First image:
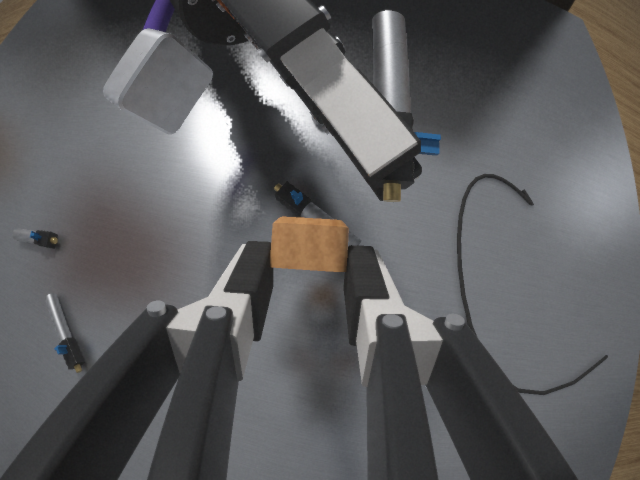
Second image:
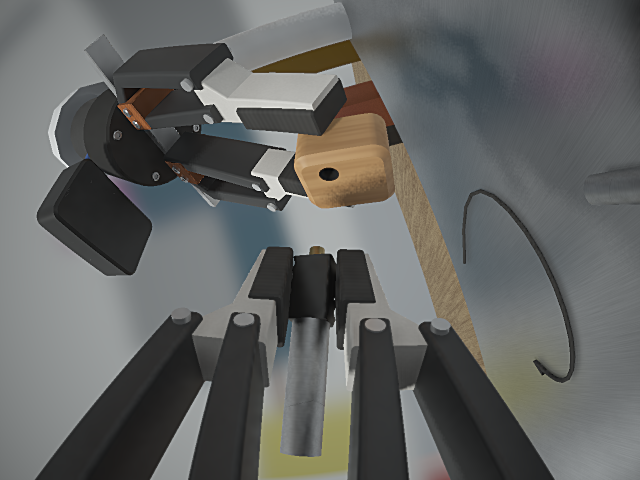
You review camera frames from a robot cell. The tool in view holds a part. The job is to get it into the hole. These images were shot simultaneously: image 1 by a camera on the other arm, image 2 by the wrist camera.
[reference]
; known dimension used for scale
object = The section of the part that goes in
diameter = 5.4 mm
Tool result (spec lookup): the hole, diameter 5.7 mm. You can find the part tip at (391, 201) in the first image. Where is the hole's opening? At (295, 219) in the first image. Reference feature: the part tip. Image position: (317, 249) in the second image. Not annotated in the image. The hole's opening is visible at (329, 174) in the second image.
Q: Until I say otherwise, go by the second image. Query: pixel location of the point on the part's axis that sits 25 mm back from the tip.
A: (311, 318)

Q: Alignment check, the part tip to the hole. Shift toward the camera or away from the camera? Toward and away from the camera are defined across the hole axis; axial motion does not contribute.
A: toward

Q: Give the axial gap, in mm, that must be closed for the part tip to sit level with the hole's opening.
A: 6 mm

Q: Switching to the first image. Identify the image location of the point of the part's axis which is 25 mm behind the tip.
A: (392, 123)

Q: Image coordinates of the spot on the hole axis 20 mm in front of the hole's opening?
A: (299, 162)

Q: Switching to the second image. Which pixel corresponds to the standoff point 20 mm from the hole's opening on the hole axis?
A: (327, 235)

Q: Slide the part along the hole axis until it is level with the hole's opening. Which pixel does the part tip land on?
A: (317, 234)

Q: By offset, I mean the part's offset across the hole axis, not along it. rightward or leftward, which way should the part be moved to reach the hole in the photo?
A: rightward

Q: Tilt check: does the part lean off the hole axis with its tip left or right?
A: right

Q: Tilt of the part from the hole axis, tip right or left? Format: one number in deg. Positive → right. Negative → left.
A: 2

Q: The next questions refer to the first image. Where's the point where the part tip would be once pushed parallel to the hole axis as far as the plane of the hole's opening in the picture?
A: (391, 221)

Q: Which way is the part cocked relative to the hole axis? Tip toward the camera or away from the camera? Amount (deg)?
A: 2° away

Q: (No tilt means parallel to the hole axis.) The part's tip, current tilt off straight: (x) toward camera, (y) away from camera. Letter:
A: y
